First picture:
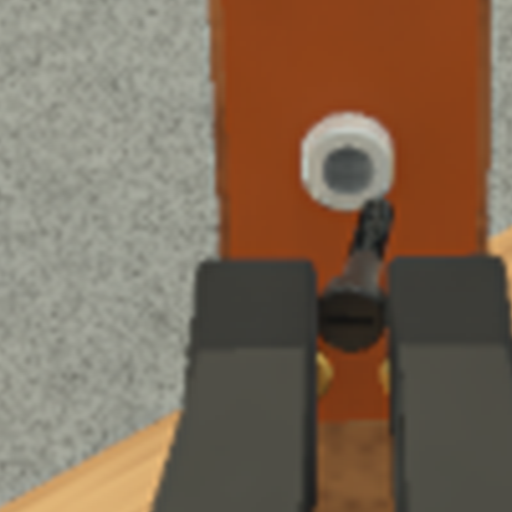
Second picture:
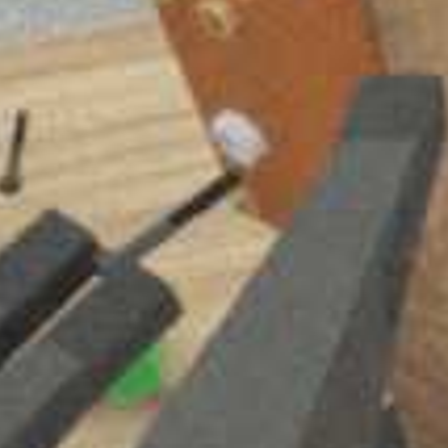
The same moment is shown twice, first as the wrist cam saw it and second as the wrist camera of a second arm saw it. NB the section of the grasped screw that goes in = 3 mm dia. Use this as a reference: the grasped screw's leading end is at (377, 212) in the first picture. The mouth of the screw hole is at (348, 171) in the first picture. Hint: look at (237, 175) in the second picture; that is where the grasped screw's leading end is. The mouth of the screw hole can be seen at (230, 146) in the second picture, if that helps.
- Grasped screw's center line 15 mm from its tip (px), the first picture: (360, 279)
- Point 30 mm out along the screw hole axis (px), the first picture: (350, 335)
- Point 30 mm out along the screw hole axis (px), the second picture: (72, 294)
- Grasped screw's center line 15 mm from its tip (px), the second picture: (151, 238)
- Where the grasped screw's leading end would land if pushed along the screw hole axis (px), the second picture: (247, 166)
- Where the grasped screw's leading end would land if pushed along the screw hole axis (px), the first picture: (377, 202)
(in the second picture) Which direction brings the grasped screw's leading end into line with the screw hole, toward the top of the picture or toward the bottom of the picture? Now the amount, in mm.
3.7 mm up
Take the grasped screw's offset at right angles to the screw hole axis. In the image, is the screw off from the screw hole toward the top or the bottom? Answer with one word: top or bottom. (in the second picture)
bottom
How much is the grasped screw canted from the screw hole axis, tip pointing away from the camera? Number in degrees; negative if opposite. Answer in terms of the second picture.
-0.2
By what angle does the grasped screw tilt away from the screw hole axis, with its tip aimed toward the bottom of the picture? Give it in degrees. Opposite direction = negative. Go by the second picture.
7.5
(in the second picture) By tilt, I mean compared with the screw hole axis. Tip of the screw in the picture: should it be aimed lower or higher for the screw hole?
higher
